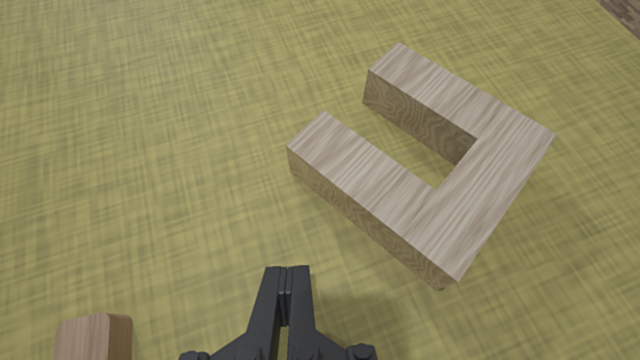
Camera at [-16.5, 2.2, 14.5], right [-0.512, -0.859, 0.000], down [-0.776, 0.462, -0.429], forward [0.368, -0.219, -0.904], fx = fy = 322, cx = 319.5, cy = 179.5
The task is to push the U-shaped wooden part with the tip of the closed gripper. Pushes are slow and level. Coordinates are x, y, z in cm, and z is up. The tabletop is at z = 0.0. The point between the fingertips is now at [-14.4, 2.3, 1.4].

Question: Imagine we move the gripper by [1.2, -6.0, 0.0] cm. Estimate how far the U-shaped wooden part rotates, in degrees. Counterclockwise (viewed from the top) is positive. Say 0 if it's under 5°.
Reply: 0

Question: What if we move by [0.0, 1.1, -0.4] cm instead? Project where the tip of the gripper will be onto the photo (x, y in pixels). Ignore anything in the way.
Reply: [265, 297]

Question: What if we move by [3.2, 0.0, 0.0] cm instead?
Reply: [252, 214]

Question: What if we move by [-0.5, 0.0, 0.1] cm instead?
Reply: [294, 292]

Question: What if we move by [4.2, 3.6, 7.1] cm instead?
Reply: [16, 151]
